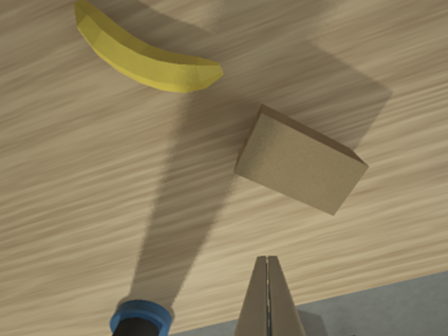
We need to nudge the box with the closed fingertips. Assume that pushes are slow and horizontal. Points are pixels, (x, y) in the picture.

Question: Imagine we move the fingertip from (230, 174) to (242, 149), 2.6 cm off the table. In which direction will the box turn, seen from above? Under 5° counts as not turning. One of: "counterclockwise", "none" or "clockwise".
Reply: clockwise
